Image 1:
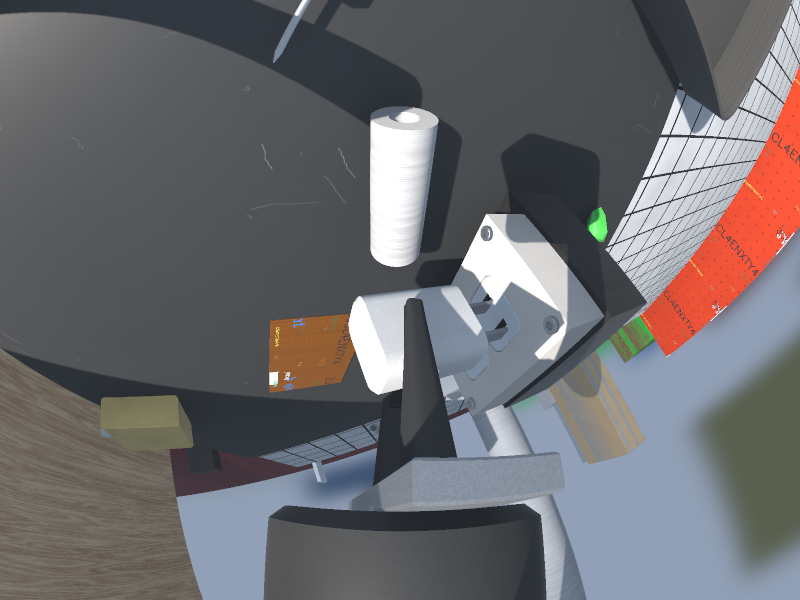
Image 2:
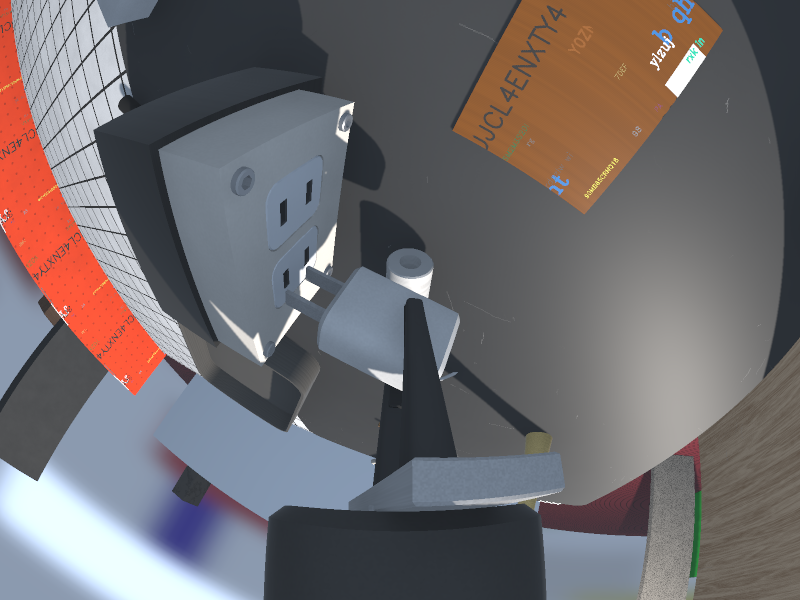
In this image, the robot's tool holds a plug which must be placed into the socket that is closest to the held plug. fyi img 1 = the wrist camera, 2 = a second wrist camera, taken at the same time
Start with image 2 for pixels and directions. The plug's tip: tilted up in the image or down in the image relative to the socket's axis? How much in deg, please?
up, 1.9 degrees
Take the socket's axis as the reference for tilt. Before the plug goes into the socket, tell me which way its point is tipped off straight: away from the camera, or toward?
Toward
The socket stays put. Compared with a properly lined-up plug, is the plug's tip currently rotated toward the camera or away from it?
The tip is rotated 2.0° toward the camera.
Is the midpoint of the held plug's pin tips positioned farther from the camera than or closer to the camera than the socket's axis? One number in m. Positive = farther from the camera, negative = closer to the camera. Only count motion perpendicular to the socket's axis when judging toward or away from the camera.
0.000
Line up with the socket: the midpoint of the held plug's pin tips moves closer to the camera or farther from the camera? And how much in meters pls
0.000 m
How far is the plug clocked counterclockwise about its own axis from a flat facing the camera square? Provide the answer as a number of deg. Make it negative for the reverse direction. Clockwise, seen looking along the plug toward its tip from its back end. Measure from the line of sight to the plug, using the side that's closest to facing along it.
-35.1
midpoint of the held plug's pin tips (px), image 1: [496, 319]
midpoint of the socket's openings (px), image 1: [492, 314]
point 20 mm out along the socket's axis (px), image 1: [451, 323]
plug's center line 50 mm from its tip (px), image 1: [375, 343]
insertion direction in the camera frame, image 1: [0.91, -0.15, 0.39]
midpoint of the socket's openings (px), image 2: [296, 267]
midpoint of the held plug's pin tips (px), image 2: [296, 284]
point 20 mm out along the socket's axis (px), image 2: [348, 290]
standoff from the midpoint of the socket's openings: 0.003 m
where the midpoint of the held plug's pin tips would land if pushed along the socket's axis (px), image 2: [290, 280]
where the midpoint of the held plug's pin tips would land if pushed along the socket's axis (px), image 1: [501, 318]
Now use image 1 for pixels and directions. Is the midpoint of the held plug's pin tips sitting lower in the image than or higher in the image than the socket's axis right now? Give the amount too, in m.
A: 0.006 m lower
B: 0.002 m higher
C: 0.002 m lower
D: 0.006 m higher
C
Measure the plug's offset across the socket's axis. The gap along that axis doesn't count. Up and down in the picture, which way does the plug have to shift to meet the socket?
Up
